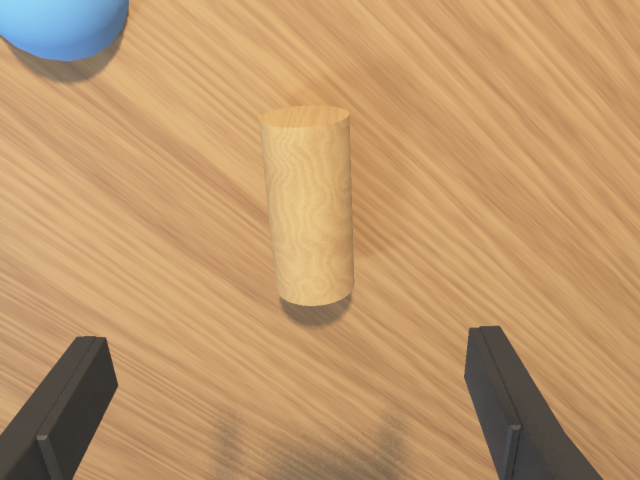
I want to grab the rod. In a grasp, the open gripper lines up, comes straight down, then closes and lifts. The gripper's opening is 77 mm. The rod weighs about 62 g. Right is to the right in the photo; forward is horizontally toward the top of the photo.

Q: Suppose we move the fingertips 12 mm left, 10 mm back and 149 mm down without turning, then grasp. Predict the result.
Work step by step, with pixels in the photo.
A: Open fingertips: [200, 174] and [363, 169]
Their height above the table: 11 mm
Way in: clear.
The fingers overlap it by 29 mm from their tips.
Width at the pads: 39 mm
Once gripped, the pads press on it head-on.
Weight: about 62 g
Center of mass: [310, 206], 14 mm horizontally from the middle of where it's gripped
The pads can hold that.
Answer: It's held firmly, and lifts cleanly.

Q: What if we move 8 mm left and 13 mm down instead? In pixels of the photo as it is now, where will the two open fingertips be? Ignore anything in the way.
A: [99, 327] and [421, 318]

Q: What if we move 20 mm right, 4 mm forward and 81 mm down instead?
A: [249, 203] and [471, 196]

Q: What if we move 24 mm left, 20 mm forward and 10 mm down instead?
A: [3, 259] and [354, 249]

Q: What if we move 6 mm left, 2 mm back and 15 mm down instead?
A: [111, 327] and [426, 318]

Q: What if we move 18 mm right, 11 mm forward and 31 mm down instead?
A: [216, 248] and [512, 240]

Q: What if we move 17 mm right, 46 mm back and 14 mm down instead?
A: [218, 461] and [495, 455]
